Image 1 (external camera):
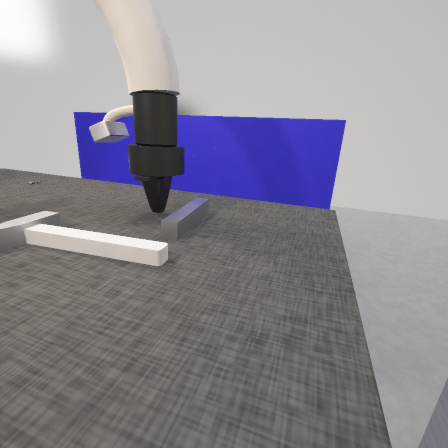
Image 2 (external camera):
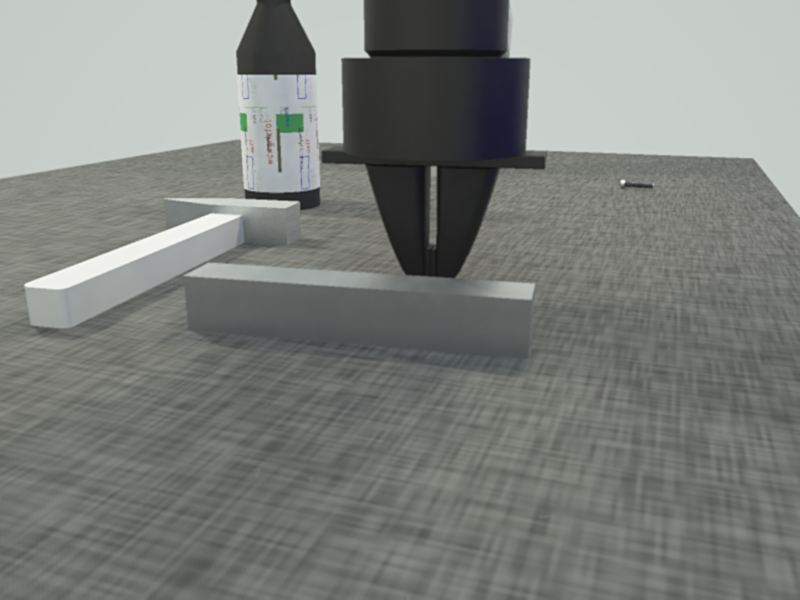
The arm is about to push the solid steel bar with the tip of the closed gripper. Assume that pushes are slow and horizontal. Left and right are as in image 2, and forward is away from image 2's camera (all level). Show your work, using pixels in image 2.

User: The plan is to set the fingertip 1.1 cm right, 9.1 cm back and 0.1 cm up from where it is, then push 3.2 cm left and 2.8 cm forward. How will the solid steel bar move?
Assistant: Center of mass: (356, 307)
Path: (472, 353) to (386, 327)
Looking along the push, its line passes 0.1 cm right of the center of mass.
The fingertip meets that side 63° from head-on, so it slides along it, and the force ends up right of the center of mass.
That turns it counterclockwise.
Answer: It slides, and turns counterclockwise by about 10° (seen from above).
